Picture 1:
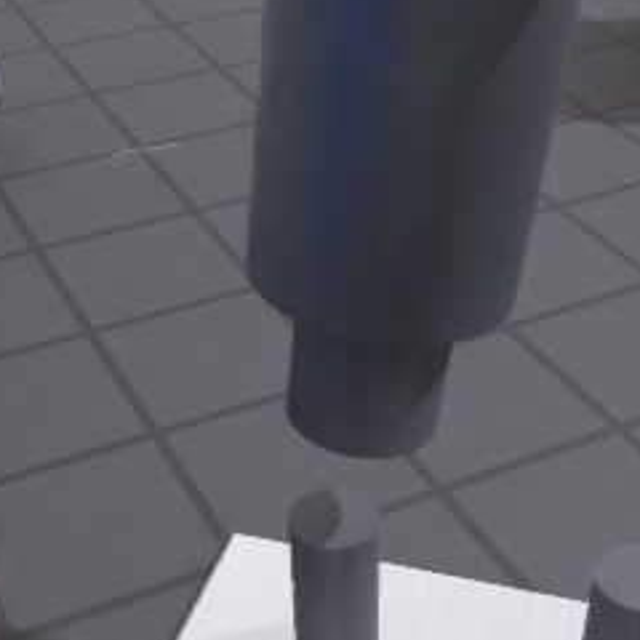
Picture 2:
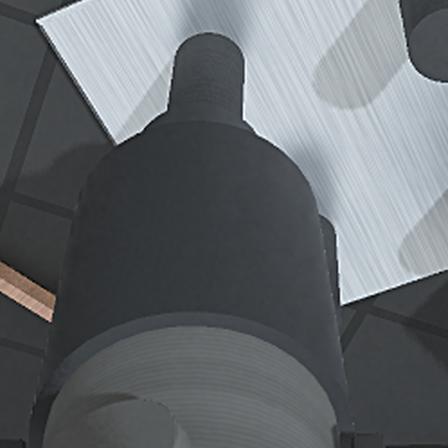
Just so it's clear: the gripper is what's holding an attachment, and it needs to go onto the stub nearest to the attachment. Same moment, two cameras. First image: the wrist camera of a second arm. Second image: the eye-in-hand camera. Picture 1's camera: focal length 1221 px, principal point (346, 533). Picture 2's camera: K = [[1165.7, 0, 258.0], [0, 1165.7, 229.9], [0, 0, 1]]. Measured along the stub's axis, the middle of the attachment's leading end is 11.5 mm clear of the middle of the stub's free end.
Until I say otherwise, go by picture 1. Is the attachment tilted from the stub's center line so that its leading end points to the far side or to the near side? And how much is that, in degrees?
3.6 degrees to the near side
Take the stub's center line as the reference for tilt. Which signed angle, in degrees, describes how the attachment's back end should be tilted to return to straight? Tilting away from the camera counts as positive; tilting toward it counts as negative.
-3.6°
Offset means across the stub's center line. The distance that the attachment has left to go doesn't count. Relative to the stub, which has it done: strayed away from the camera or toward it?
away
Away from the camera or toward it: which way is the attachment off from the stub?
away
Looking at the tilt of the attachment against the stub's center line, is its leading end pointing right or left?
left
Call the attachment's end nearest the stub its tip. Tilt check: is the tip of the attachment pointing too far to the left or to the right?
left
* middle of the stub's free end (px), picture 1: (334, 517)
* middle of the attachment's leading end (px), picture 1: (361, 416)
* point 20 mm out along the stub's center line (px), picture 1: (330, 364)
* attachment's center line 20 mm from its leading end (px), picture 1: (386, 238)
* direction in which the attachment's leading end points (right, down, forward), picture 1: [-0.11, 0.77, 0.62]
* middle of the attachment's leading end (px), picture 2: (198, 164)
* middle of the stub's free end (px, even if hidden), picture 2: (202, 142)
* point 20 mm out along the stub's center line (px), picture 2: (192, 237)
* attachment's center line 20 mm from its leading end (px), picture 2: (196, 252)
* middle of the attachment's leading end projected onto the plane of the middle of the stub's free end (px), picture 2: (203, 113)
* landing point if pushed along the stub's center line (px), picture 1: (361, 499)
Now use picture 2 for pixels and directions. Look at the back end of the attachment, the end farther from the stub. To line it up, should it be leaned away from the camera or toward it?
Away
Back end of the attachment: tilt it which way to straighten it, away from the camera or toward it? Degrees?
Away from the camera, 7.6°
